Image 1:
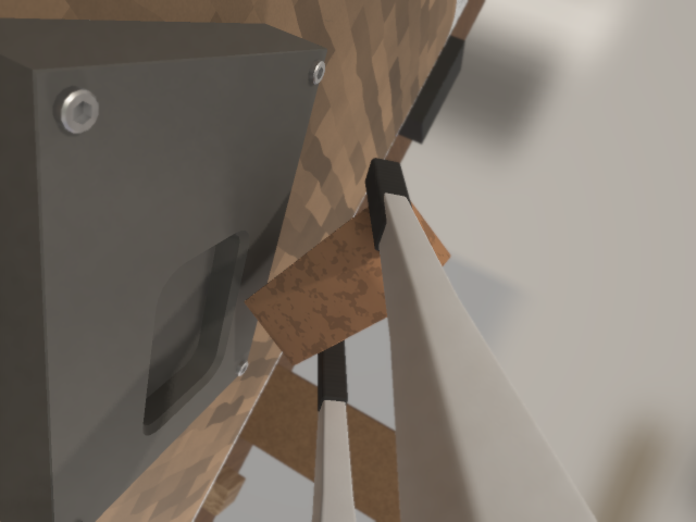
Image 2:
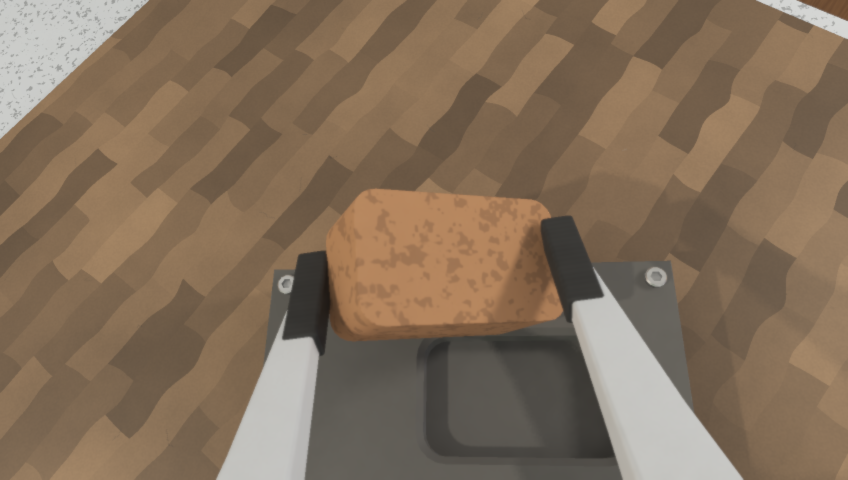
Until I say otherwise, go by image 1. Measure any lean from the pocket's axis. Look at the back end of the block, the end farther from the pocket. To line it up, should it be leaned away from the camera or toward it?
Toward it
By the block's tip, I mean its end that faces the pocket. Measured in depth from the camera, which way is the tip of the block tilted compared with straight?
Toward the camera
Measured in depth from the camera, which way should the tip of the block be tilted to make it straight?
Away from the camera
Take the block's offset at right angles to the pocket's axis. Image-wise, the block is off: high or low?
High
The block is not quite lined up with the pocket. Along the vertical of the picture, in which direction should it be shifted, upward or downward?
Downward
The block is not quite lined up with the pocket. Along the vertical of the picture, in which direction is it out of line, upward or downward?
Upward
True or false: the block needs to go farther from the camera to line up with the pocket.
False
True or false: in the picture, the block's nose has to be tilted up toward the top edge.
False
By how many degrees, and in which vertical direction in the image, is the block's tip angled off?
24° up
